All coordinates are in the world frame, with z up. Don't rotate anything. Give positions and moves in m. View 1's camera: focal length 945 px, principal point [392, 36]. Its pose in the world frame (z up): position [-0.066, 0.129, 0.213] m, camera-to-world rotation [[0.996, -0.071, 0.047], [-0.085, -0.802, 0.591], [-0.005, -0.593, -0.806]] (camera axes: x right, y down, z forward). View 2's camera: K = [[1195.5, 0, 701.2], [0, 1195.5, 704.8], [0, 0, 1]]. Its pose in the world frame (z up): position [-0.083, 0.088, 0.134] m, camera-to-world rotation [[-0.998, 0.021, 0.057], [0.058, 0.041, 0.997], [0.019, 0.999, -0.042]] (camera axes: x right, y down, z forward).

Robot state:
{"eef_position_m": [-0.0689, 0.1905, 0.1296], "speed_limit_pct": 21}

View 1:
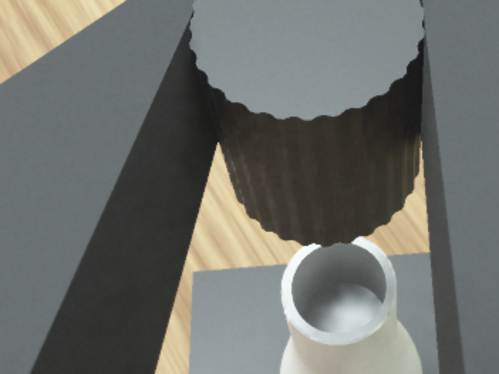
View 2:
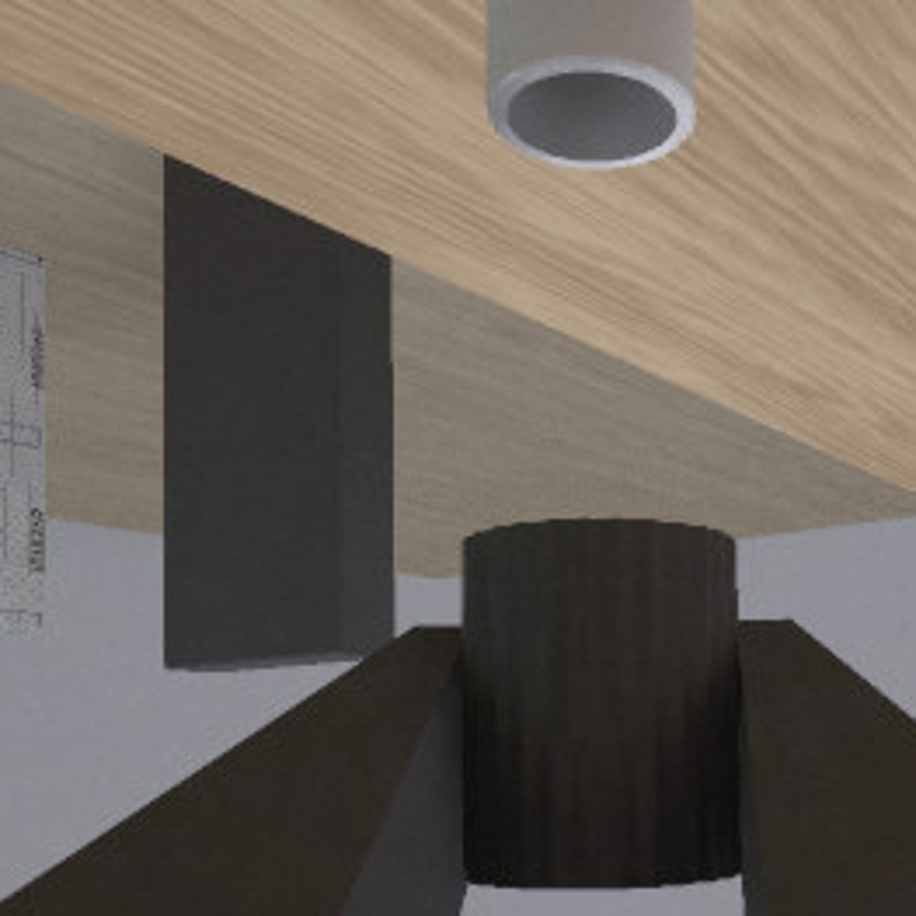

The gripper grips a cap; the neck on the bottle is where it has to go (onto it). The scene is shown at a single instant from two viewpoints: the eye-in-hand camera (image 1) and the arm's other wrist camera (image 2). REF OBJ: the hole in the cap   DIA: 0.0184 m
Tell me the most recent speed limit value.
21%
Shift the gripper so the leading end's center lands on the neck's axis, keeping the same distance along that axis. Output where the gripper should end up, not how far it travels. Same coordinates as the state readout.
[-0.0691, 0.1885, 0.1296]
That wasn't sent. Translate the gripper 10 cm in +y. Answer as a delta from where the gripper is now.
[0.0000, 0.1000, 0.0000]
